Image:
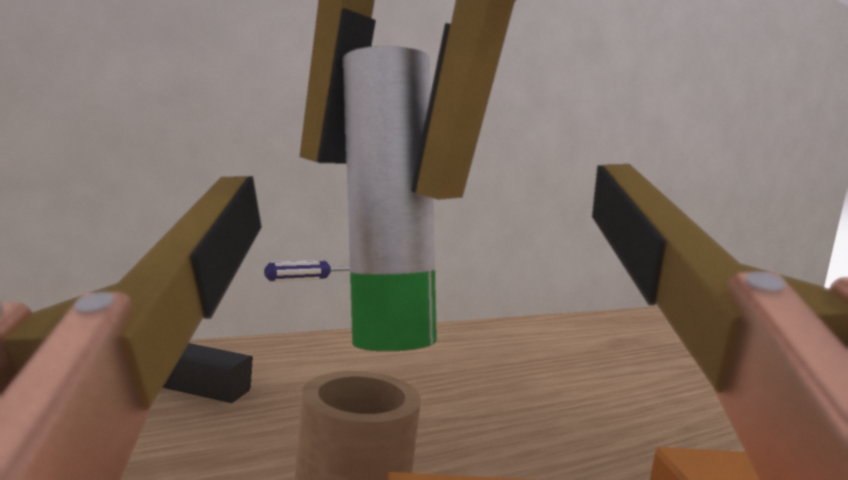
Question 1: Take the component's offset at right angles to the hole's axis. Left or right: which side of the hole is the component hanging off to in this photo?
right
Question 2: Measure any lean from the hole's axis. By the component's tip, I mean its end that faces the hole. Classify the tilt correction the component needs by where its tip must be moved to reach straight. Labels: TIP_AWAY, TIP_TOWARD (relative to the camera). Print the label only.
TIP_AWAY
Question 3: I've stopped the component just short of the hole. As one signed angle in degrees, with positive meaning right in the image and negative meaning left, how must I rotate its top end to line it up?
7.6°
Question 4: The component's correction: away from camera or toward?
Away from the camera.
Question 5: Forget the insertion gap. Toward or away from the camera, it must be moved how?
Away from the camera
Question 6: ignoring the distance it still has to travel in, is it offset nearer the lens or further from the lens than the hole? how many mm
nearer the lens, 9.9 mm
